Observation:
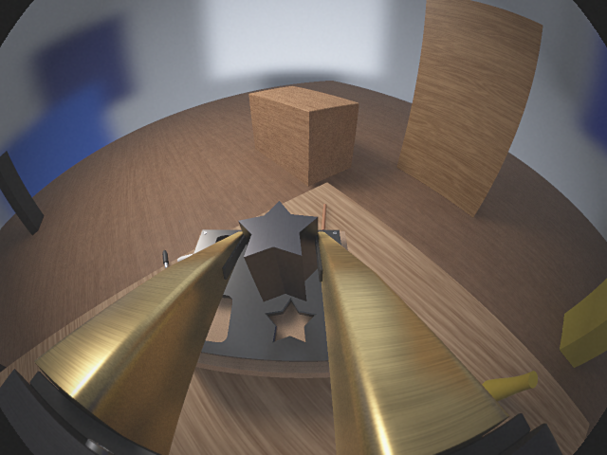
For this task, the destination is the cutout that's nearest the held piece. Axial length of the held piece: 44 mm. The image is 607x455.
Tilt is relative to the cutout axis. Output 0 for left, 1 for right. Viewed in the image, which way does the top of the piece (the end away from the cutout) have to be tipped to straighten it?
1

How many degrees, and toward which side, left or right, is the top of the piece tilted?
3 degrees, left

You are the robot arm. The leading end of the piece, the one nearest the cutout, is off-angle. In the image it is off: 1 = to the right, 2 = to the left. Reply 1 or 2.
1

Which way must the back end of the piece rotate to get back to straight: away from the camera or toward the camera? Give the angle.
Toward the camera, 3°

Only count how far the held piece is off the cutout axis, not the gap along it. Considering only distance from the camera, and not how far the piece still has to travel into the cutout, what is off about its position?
It is too far from the camera

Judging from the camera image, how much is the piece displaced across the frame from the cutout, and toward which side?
2 mm toward the right

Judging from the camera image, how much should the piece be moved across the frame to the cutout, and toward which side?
2 mm toward the left
